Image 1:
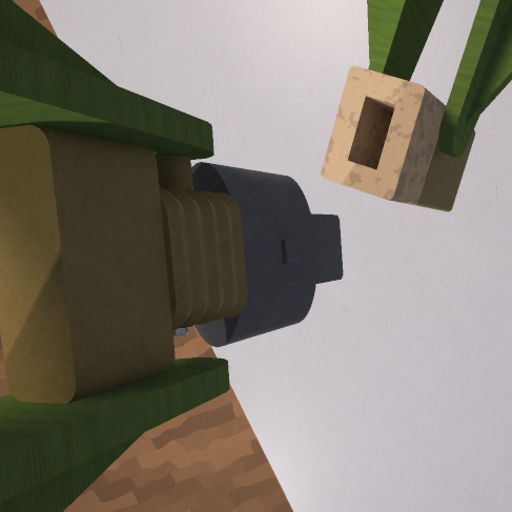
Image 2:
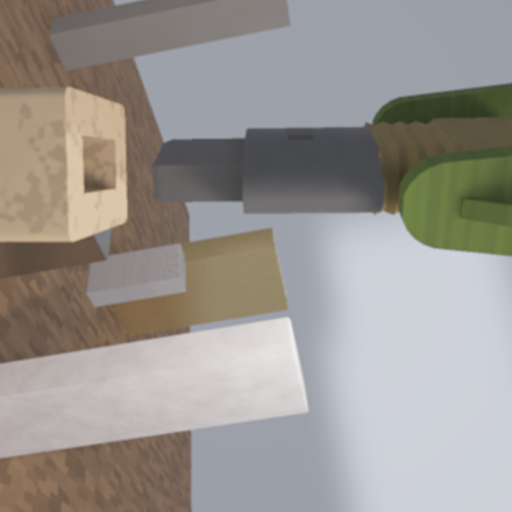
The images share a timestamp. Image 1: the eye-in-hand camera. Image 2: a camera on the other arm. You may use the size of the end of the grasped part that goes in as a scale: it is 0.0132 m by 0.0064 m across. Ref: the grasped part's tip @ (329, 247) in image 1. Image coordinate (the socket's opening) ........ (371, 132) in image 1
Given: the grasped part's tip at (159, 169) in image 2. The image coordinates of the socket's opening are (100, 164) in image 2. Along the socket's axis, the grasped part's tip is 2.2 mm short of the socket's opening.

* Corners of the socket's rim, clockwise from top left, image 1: (365, 95), (395, 104), (376, 169), (347, 160)
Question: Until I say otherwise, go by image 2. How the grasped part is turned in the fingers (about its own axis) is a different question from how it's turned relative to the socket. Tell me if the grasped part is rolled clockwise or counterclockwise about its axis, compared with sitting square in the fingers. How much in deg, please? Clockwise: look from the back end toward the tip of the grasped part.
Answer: 0°
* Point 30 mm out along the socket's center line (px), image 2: (334, 162)
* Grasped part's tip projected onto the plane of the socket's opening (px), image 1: (334, 247)
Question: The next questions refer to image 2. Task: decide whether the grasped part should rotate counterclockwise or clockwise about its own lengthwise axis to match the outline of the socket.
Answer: Clockwise
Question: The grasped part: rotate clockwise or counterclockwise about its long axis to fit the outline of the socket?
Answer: Clockwise
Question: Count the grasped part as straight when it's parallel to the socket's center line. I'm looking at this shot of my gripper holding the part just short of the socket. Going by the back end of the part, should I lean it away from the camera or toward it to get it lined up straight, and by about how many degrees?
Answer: Toward the camera, 2°
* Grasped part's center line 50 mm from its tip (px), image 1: (126, 261)
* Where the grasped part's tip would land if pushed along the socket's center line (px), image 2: (146, 169)
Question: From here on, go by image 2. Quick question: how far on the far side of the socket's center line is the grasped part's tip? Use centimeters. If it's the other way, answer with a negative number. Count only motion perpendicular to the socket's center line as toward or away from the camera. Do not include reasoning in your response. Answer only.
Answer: 2.53
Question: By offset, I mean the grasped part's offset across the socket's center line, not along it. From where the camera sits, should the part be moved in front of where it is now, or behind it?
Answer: in front
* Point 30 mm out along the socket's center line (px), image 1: (290, 94)
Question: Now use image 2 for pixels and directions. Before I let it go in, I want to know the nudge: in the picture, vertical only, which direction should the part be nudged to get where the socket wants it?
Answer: Up
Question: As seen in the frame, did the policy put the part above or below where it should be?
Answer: Below
